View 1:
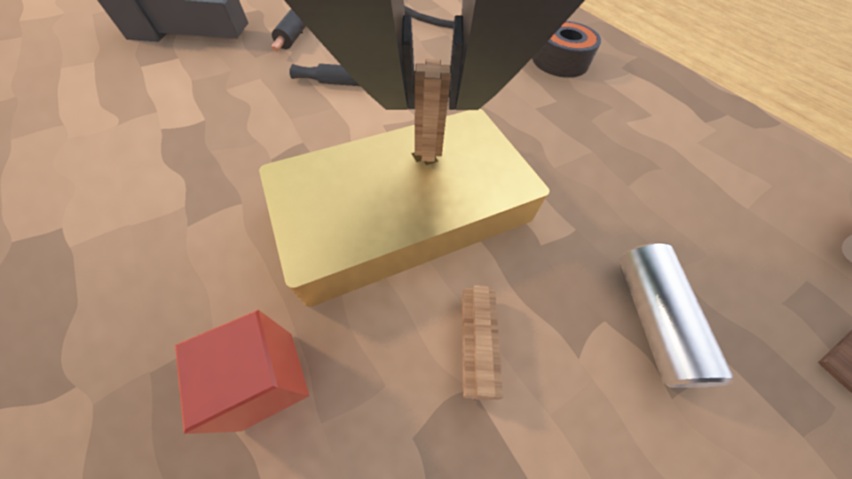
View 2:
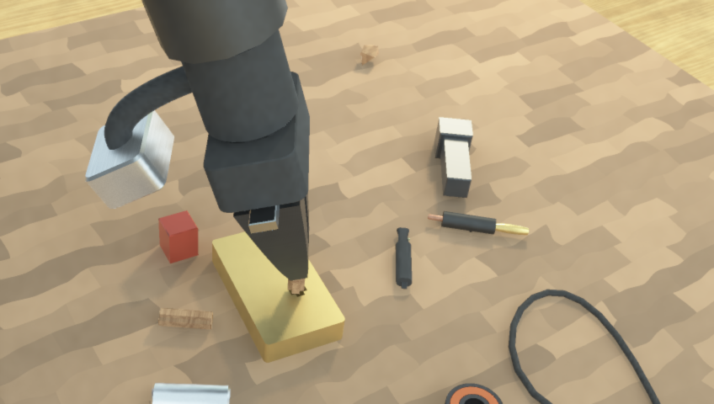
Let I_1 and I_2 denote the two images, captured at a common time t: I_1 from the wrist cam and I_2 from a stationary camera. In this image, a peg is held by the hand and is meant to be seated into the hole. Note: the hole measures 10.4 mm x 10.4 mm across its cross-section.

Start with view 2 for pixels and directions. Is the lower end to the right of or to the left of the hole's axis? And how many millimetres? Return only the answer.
Left, 1 mm

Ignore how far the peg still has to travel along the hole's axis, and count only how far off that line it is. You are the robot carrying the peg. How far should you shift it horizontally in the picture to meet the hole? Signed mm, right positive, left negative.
+1 mm

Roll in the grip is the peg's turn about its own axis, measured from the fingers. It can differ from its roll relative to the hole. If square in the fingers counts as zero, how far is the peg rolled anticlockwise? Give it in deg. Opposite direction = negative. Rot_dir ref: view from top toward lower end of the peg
-1

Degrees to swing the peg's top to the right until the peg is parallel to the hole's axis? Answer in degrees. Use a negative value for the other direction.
0

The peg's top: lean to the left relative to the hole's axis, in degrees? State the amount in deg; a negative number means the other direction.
0

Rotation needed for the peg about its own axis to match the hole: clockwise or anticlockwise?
Anticlockwise

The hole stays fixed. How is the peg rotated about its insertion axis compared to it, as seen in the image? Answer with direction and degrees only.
clockwise 26 degrees
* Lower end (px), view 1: [428, 152]
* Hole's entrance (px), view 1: [426, 153]
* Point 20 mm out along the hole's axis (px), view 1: [429, 105]
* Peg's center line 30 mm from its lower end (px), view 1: [433, 68]
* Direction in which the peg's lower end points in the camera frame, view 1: [-0.04, 0.52, 0.85]
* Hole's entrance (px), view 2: [297, 289]
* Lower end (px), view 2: [295, 287]
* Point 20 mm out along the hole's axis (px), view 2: [299, 266]
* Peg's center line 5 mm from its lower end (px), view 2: [296, 282]
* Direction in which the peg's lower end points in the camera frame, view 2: [-0.10, 0.74, 0.66]
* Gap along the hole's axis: 2 mm
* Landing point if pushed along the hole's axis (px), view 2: [295, 290]
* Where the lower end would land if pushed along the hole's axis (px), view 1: [428, 156]
